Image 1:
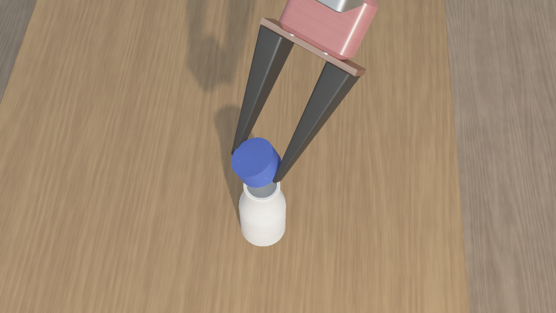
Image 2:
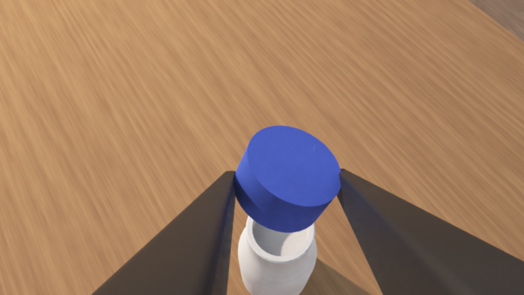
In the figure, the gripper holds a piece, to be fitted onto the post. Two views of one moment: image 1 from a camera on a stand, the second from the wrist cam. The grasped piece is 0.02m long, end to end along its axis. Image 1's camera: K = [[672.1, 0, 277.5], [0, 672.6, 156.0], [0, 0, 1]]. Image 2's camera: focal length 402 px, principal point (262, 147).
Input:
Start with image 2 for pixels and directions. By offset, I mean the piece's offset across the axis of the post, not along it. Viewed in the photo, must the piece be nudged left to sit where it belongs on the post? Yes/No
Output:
No
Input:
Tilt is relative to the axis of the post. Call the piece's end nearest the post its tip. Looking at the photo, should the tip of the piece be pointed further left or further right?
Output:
It should be pointed further right.
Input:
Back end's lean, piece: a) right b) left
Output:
a
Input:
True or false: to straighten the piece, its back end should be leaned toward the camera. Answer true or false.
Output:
true
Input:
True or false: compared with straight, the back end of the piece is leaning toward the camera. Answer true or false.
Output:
false
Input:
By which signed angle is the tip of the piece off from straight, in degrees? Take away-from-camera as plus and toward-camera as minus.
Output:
-15°
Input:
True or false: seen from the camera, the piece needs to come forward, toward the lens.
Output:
True
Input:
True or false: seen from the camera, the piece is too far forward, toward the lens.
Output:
False
